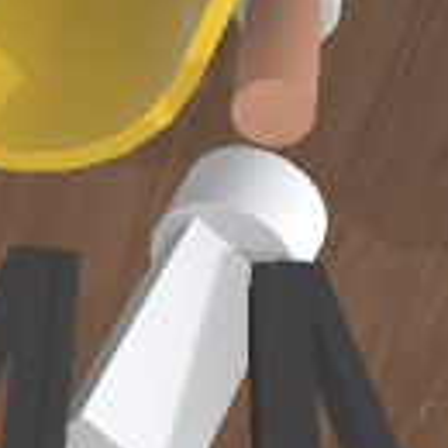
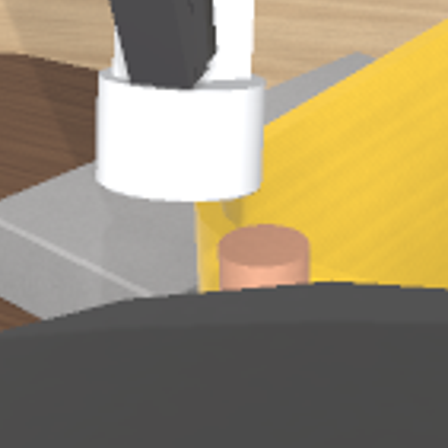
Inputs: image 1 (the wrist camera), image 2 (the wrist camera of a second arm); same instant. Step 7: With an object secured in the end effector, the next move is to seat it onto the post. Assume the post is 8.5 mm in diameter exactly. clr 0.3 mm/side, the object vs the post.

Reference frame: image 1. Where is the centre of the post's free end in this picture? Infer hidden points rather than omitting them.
(273, 113)
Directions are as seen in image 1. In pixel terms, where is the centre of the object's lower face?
(255, 206)
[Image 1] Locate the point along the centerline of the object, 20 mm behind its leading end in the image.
(188, 334)
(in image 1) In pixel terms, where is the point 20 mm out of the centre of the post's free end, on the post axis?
(259, 240)
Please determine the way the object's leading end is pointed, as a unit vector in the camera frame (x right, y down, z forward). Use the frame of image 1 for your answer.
[0.32, -0.49, 0.81]
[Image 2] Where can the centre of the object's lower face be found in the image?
(178, 184)
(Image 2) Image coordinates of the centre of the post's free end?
(263, 245)
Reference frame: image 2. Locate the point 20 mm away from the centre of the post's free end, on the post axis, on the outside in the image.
(257, 39)
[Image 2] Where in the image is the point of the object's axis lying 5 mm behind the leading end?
(180, 130)
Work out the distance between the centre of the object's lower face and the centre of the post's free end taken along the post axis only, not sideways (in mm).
4.8 mm
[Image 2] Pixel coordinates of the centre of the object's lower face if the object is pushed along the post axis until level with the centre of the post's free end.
(181, 230)
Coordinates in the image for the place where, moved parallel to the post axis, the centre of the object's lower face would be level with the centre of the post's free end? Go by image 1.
(259, 177)
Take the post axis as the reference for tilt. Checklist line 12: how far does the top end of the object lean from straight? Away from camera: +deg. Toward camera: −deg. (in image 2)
13.4°
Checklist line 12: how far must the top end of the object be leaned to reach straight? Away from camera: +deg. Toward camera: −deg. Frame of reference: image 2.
-13.4°
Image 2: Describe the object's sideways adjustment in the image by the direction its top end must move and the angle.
Left, 4.8°
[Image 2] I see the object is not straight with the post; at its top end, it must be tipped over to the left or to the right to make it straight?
It must be tipped to the left.
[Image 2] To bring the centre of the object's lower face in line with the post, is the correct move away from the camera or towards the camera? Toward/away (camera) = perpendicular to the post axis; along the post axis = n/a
Towards
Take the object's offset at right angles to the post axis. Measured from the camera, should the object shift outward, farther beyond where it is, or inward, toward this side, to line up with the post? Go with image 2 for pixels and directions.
Inward
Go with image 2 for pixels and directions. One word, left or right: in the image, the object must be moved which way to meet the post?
right
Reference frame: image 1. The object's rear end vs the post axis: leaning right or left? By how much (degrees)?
Left, 14.2°
